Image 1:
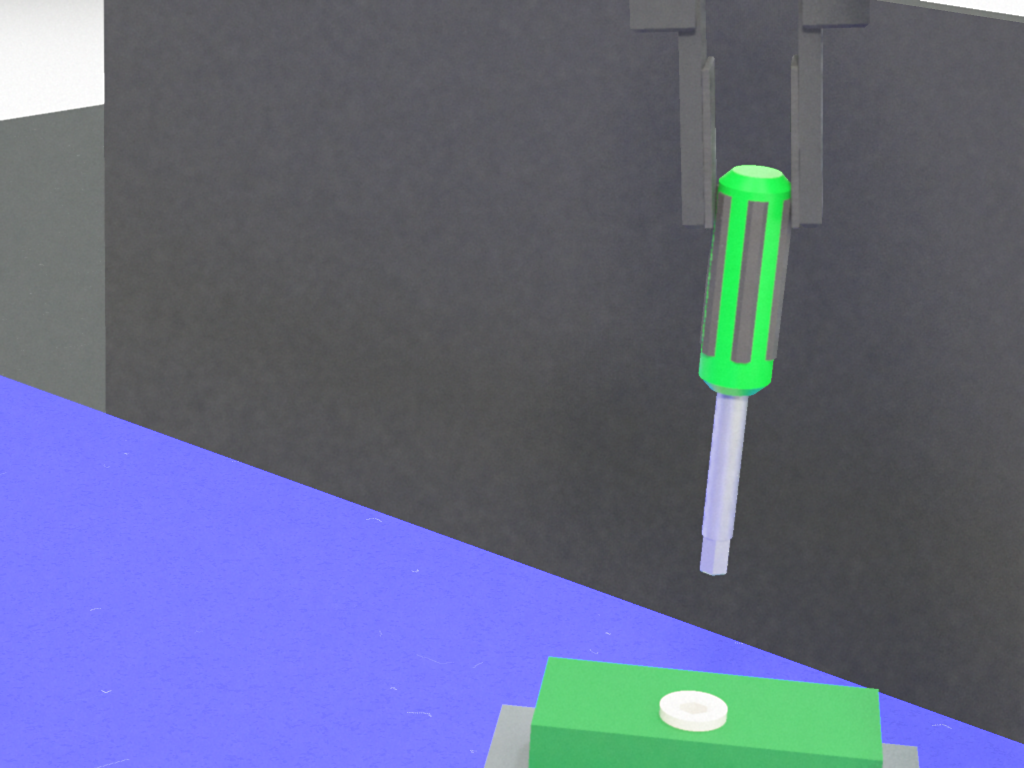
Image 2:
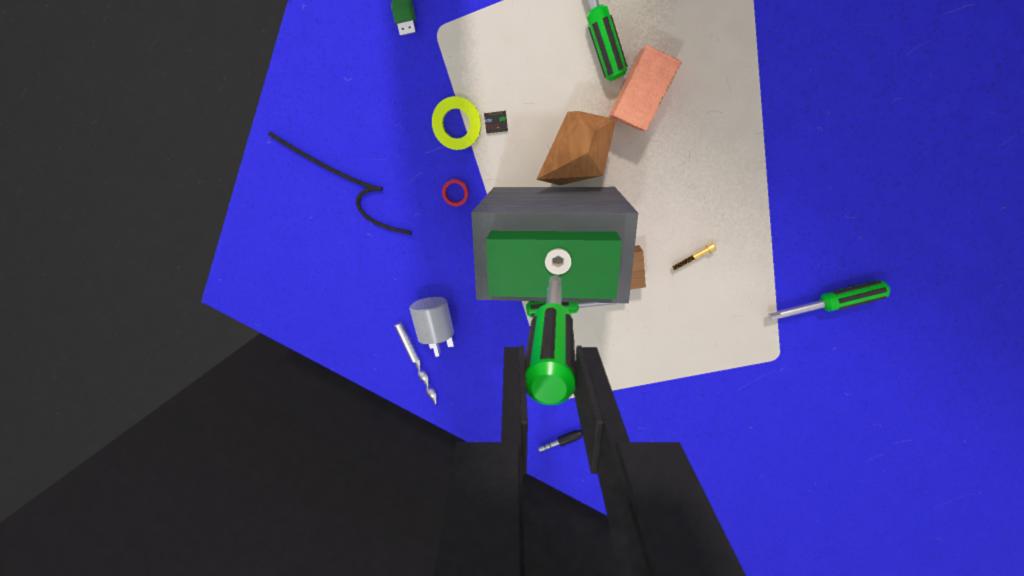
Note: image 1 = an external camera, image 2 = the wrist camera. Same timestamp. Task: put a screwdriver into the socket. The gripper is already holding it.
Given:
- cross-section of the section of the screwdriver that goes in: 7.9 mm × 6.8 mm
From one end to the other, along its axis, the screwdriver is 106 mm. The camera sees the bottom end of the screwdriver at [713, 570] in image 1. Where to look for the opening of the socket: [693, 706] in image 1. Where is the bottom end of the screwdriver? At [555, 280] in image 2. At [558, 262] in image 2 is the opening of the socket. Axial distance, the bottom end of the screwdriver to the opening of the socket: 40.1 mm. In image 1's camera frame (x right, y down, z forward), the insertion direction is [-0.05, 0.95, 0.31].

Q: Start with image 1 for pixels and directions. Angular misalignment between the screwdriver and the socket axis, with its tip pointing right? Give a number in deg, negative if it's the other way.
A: -1
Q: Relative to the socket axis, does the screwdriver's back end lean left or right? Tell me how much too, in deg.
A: right, 1 deg
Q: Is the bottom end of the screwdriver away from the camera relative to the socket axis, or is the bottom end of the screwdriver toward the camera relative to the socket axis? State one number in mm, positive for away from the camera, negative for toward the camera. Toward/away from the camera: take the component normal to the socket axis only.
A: -2.4
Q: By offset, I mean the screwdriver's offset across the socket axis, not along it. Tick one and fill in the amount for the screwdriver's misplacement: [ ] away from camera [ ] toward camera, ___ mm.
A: Toward camera, 2.4 mm
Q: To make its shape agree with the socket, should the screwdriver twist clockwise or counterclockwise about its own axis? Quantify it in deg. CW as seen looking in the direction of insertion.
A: counterclockwise, 1 deg
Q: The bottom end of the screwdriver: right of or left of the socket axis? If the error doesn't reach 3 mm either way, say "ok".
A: ok
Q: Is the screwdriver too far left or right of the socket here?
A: right
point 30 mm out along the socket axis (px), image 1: [702, 601]
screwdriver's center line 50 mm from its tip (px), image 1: [733, 387]
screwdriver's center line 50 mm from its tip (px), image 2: [553, 318]
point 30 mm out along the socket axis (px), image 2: [558, 278]
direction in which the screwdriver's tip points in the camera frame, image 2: [0.12, -0.37, 0.92]
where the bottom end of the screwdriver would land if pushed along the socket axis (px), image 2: [555, 258]
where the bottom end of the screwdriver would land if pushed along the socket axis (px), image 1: [701, 711]
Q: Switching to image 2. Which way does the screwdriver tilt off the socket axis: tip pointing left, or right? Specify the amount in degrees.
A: right, 1 deg
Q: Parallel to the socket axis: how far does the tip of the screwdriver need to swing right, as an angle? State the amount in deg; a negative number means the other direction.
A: -1
